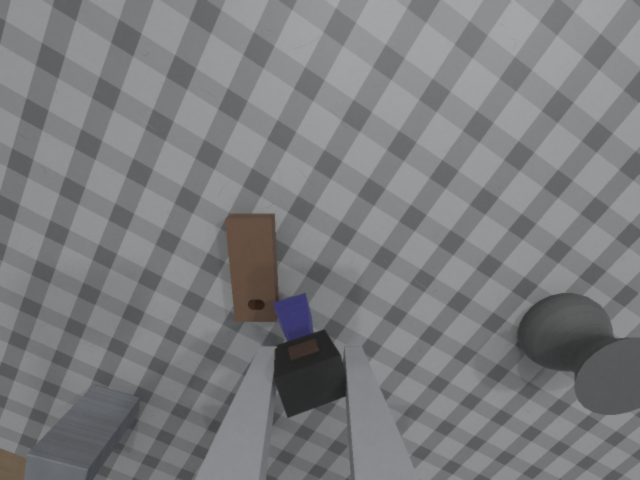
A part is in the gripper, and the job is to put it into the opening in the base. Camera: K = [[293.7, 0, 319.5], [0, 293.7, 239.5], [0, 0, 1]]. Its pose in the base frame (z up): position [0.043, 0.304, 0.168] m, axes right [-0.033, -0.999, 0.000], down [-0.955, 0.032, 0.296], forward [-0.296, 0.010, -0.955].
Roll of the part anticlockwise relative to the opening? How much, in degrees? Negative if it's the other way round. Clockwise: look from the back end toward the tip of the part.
12

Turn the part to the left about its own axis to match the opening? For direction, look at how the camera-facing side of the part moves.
No

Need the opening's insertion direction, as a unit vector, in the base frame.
[0.00, 0.00, -1.00]

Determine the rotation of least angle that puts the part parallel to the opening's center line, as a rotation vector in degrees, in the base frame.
[-13, 1, 0]

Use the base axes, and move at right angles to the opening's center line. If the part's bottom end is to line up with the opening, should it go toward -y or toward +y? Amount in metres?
+y, 0.0205 m

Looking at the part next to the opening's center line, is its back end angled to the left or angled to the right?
Right

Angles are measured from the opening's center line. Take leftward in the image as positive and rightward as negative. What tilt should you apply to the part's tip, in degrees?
-13°

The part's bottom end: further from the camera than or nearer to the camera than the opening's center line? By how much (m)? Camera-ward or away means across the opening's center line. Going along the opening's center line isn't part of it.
Nearer, 0.0090 m

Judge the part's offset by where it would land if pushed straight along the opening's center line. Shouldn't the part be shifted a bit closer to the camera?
No

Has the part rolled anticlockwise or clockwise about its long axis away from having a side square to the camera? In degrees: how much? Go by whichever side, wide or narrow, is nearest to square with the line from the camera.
Anticlockwise, 1°

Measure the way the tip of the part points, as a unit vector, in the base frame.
[0.02, 0.23, -0.97]

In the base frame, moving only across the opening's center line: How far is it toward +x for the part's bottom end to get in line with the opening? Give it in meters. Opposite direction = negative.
-0.0023

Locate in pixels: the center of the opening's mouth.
(256, 304)

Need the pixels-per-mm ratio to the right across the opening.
1.7

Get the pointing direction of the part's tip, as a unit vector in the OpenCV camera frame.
[-0.23, -0.30, 0.93]

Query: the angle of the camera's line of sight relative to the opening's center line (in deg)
32°

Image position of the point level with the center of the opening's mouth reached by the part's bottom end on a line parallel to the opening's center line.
(290, 300)

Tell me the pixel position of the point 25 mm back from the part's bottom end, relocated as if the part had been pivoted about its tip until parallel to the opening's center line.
(285, 326)

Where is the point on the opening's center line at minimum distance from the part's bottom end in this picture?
(255, 306)

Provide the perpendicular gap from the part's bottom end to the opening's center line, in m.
0.0206 m
